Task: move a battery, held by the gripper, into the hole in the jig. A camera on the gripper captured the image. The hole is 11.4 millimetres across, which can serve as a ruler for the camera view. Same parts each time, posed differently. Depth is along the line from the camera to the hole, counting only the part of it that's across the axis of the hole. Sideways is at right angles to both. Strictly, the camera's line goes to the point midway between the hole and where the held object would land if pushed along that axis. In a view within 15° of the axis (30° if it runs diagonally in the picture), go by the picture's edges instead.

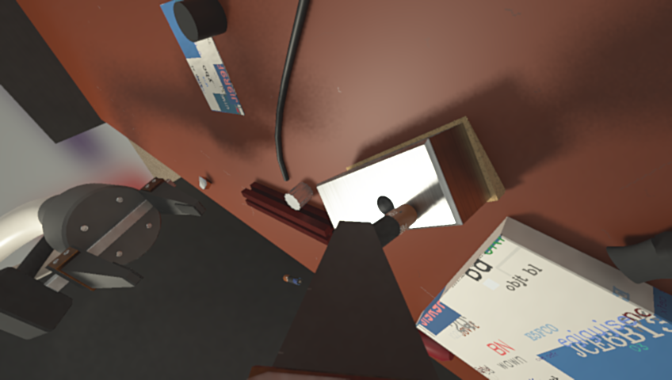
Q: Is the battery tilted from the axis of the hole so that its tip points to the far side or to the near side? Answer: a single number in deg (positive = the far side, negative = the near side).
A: 0
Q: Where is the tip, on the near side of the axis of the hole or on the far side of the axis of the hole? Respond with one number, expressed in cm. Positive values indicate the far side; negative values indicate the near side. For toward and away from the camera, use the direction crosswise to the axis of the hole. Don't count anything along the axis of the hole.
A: -0.9
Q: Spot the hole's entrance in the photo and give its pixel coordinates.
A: [385, 205]
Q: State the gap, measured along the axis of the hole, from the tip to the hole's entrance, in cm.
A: 0.1 cm

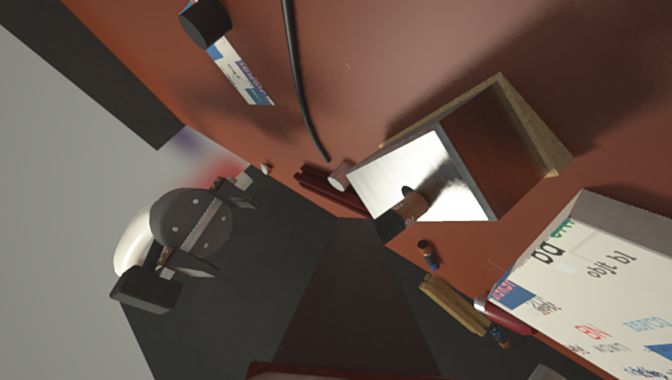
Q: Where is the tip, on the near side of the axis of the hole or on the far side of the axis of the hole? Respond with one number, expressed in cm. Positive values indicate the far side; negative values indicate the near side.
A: -0.3
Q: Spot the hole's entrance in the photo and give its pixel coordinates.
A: [410, 196]
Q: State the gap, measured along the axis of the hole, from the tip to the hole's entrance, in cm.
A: 0.0 cm

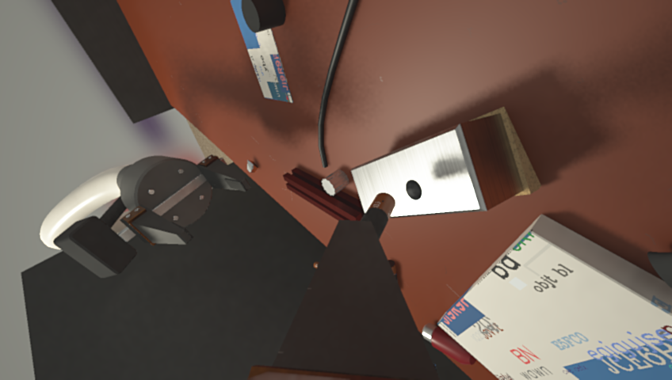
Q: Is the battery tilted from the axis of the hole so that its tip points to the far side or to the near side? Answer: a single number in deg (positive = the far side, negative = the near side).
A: 22
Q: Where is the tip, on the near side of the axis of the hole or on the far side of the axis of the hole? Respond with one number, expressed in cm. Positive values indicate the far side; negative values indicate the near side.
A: 0.0
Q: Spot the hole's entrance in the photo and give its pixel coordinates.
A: [413, 190]
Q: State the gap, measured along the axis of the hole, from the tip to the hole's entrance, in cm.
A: 1.9 cm

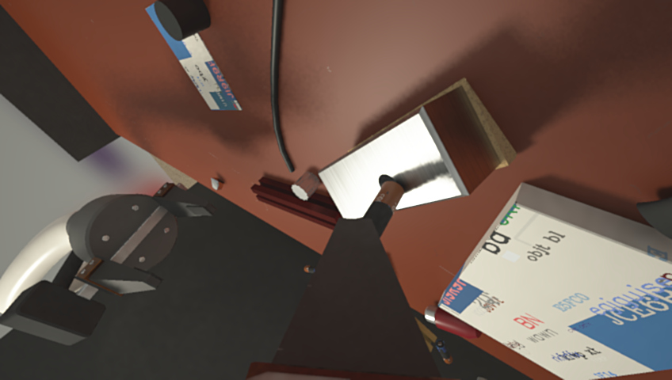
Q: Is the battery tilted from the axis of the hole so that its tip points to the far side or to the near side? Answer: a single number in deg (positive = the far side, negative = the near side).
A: 2
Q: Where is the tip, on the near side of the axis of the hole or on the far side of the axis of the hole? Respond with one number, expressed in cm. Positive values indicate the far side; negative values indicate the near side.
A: -0.3
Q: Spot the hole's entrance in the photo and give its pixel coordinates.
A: [387, 184]
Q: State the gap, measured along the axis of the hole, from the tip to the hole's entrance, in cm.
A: 0.2 cm

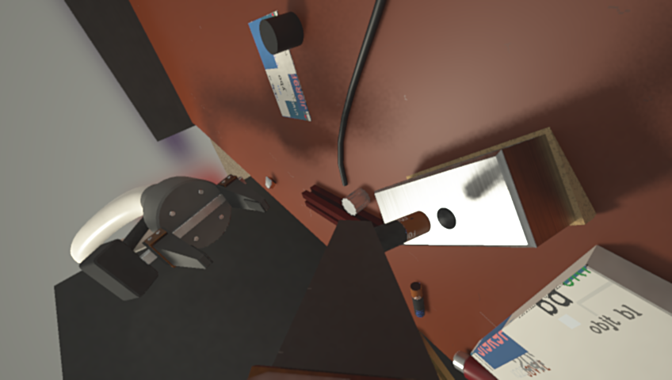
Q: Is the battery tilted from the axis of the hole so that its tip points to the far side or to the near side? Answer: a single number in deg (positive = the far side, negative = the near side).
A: -3
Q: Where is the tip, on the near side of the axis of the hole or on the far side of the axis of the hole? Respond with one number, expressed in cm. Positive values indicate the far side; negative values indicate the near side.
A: -0.4
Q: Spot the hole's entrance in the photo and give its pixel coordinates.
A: [446, 218]
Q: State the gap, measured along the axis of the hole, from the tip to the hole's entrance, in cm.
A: 1.7 cm

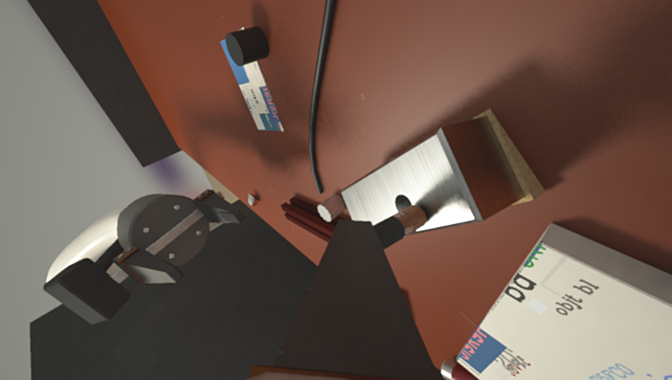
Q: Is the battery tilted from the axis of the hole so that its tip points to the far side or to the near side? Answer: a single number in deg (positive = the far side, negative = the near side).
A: -2
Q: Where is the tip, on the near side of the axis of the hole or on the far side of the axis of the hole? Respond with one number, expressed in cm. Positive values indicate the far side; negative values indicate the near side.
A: -0.7
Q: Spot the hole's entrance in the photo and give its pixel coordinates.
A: [403, 205]
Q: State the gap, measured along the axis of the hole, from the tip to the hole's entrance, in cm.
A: 0.2 cm

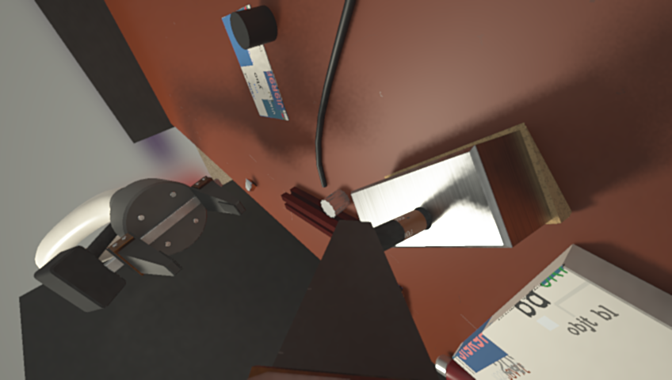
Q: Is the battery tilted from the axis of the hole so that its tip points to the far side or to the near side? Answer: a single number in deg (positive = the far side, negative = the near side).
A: 0
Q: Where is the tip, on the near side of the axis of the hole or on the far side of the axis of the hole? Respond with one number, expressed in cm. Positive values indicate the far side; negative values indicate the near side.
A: 0.0
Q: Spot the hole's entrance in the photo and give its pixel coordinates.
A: [421, 218]
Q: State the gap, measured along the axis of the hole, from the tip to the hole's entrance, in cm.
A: 0.3 cm

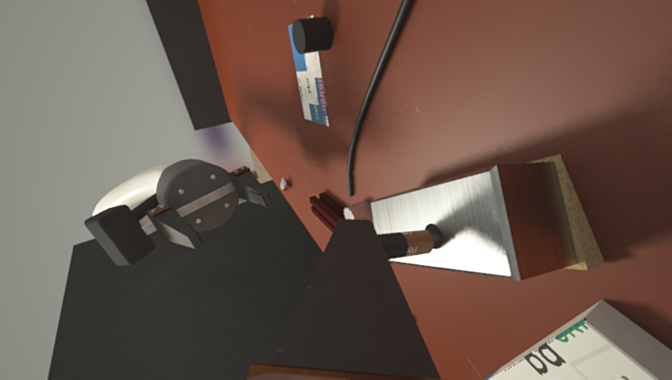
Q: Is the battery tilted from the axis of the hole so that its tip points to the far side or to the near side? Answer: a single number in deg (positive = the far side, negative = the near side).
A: 1
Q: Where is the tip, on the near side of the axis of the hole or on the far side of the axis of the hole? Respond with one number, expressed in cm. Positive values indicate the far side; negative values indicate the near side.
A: 0.2
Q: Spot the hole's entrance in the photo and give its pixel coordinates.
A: [432, 236]
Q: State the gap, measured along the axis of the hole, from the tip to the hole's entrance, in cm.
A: 0.3 cm
